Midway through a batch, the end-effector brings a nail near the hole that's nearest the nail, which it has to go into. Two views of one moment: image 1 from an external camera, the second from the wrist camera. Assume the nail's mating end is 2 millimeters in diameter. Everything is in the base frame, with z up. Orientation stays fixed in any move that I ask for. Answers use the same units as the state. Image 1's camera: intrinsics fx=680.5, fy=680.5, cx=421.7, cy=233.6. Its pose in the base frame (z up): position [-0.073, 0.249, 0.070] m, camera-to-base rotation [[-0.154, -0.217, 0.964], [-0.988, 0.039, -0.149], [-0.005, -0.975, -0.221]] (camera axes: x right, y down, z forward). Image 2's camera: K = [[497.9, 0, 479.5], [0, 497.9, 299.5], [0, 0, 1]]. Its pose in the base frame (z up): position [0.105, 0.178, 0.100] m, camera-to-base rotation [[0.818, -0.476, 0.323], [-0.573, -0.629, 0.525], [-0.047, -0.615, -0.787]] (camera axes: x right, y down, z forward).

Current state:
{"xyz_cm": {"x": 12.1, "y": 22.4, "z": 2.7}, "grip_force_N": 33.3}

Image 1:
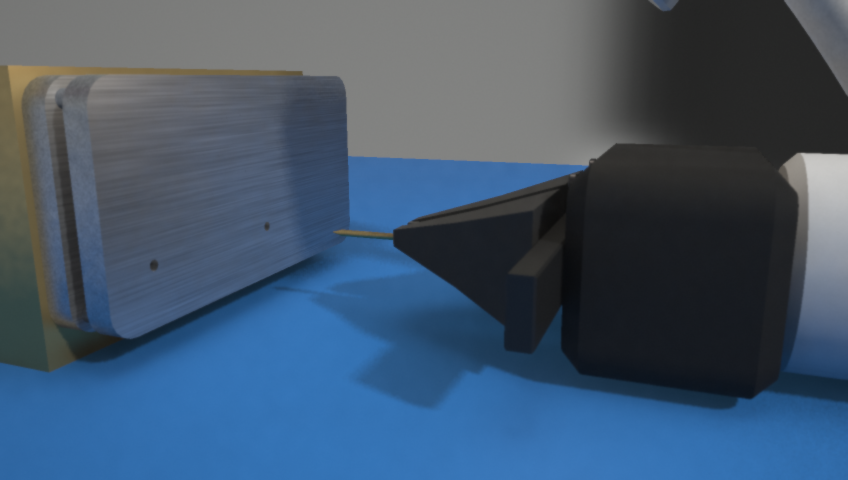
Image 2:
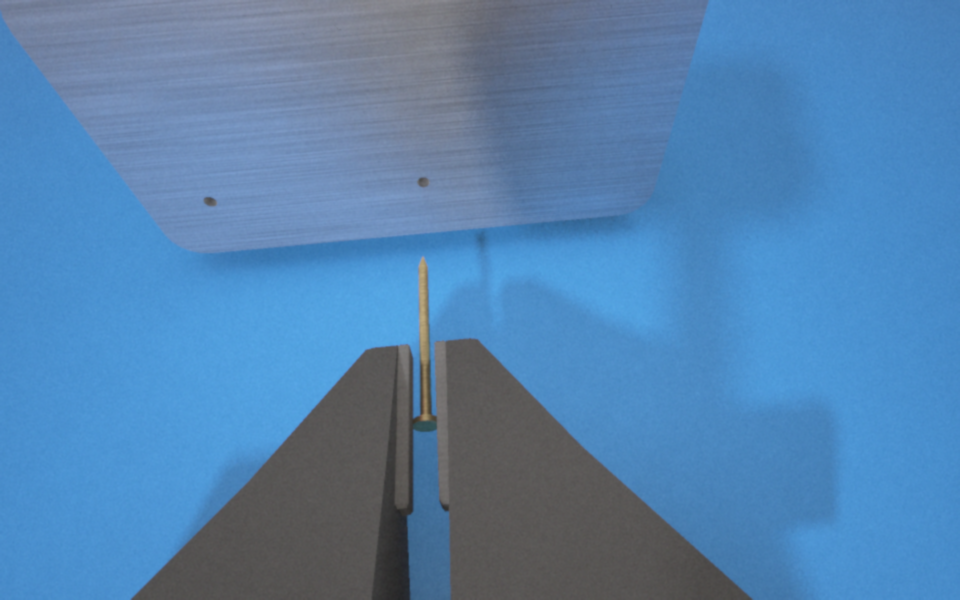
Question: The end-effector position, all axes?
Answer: {"x": 12.1, "y": 22.4, "z": 2.7}

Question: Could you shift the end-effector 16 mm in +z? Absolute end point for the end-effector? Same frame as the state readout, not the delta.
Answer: {"x": 12.1, "y": 22.4, "z": 4.3}

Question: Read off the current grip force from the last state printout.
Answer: 33.3 N

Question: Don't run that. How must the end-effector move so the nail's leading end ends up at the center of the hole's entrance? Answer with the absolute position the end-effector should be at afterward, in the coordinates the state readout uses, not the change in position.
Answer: {"x": 13.4, "y": 24.5, "z": 2.7}
